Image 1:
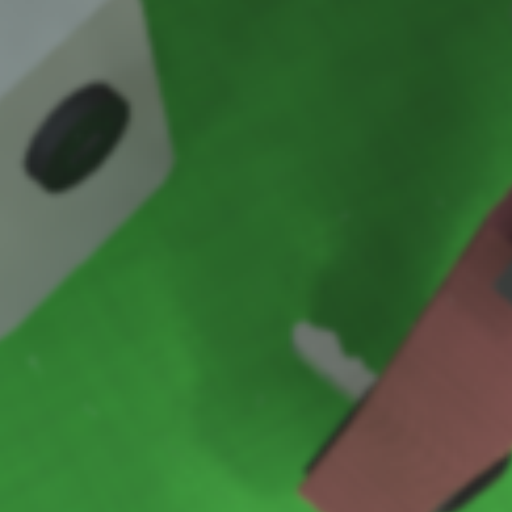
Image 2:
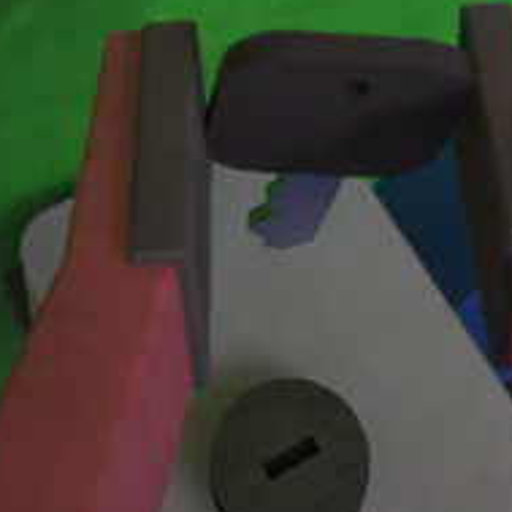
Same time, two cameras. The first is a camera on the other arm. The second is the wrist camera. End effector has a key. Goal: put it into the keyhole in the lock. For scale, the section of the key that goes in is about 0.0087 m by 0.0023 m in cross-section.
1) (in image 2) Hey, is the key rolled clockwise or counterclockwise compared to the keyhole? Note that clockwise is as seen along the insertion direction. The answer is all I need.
Clockwise

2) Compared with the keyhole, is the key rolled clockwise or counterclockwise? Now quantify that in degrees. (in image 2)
27° clockwise

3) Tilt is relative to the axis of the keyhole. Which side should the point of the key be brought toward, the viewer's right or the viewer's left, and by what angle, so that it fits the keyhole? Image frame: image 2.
The viewer's right, 8°

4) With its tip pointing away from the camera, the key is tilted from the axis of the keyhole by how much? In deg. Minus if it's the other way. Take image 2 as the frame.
+6

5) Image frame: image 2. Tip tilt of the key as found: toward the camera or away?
As found, the tip is tilted 6° away from the camera.

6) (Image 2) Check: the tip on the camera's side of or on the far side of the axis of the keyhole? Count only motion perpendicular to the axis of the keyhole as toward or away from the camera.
Far side

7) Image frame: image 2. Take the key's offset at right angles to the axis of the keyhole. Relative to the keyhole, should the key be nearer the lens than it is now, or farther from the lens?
Nearer

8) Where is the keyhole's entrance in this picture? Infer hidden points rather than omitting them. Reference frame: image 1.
(87, 146)

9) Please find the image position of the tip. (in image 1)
(297, 328)

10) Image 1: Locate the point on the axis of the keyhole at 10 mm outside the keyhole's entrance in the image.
(122, 176)

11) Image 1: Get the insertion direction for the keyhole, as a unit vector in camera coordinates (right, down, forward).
[-0.74, -0.62, 0.24]

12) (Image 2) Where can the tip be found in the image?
(275, 239)

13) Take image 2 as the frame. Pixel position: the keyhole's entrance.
(290, 458)

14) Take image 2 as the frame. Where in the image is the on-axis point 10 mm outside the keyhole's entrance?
(294, 432)

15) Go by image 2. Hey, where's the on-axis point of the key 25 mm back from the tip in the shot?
(312, 157)

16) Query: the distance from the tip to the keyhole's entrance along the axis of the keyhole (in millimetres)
56.7

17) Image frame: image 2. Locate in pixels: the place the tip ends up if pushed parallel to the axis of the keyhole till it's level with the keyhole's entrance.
(256, 417)

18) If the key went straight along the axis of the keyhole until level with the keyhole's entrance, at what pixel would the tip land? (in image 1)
(98, 156)

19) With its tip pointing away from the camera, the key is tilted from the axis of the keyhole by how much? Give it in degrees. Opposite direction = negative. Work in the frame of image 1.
+10

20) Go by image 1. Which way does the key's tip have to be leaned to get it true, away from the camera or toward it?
Toward
